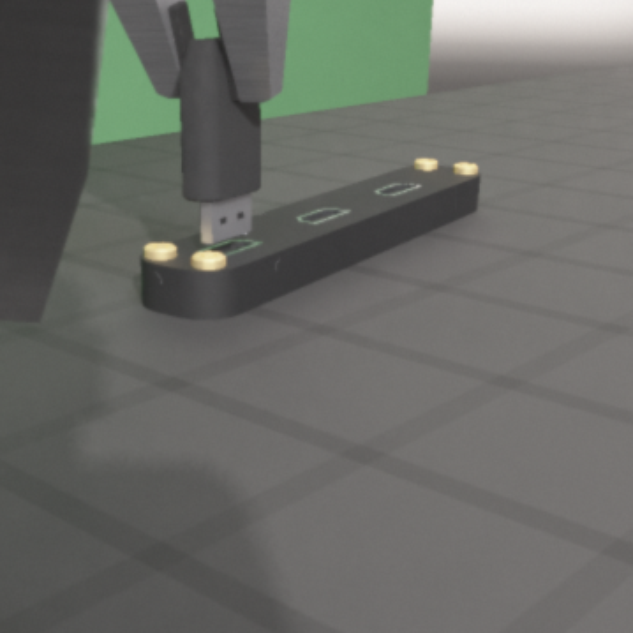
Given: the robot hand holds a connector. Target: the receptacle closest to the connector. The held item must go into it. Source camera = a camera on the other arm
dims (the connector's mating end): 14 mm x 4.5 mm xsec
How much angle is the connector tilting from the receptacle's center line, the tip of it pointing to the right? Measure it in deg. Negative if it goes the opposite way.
1

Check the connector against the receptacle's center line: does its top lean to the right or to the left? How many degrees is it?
1° left
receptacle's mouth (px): x=227, y=248
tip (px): x=223, y=237
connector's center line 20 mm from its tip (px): x=221, y=140
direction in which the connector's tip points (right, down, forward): [0.02, 0.93, 0.37]
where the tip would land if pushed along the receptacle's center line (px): x=223, y=248
